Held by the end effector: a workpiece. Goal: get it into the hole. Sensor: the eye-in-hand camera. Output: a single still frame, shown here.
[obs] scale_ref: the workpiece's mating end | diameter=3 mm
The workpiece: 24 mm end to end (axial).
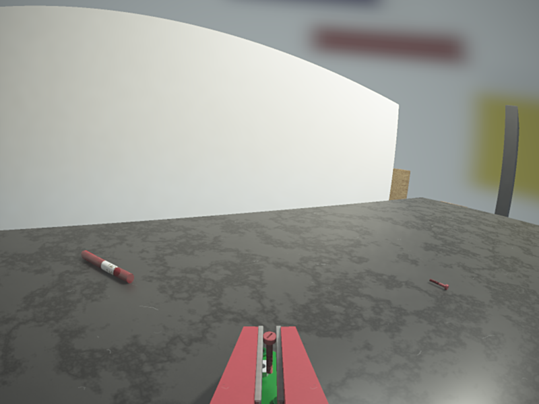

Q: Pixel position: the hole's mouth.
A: (261, 365)
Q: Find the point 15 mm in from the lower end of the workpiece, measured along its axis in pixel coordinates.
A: (269, 350)
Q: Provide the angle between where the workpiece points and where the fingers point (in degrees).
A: 90
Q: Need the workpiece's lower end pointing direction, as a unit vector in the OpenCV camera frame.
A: [0.00, 0.97, 0.25]
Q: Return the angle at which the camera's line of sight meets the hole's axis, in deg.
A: 45
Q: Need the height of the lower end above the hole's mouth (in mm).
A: 1
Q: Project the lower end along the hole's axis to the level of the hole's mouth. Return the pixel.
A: (269, 373)
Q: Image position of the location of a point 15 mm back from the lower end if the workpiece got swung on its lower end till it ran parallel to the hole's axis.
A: (272, 348)
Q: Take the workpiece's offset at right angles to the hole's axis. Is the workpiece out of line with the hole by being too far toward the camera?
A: Yes
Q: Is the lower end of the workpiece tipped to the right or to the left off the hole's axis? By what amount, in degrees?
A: 5° right
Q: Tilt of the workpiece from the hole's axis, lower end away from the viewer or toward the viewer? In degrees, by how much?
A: 4° away
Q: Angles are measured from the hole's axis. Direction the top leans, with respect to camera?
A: Toward the camera.
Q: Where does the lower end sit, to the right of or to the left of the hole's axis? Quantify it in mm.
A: 4 mm right
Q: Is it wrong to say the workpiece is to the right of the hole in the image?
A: No
